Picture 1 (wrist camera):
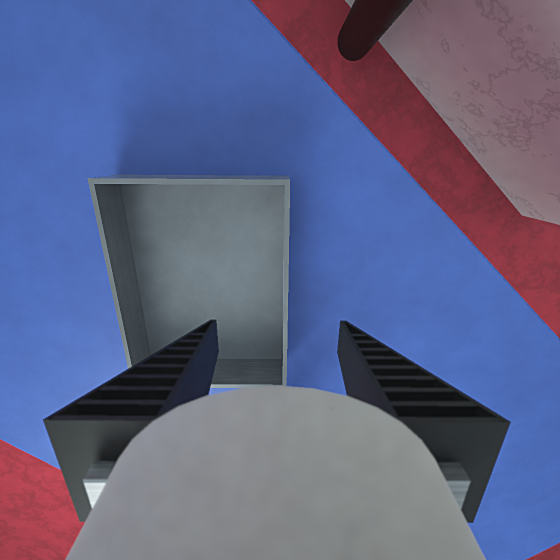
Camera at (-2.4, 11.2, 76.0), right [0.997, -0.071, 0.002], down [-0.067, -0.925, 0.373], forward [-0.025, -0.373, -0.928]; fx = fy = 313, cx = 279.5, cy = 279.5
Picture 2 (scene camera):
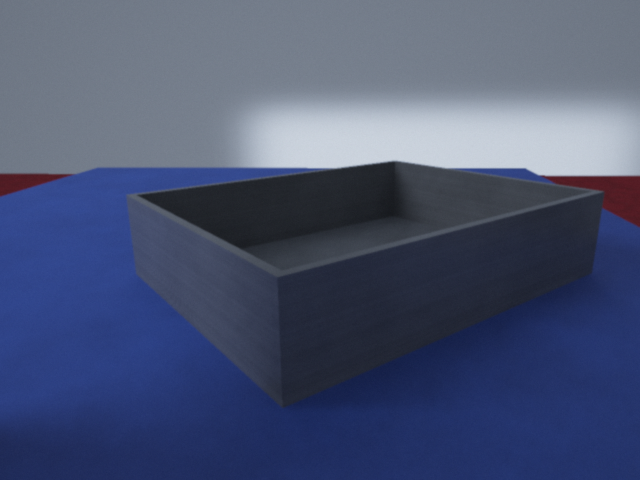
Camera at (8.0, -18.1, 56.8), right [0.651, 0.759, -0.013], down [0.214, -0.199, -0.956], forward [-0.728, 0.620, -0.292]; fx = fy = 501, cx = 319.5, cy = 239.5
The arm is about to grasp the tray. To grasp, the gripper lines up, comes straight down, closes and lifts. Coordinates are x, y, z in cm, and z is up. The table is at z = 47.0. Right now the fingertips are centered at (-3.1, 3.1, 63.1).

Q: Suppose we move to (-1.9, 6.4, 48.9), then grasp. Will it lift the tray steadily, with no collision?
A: Yes

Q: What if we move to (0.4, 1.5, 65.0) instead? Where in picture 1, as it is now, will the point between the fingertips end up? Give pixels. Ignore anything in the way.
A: (359, 385)

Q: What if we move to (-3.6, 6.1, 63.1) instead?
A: (262, 279)

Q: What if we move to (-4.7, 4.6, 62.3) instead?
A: (242, 303)

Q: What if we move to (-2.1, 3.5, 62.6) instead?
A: (296, 321)
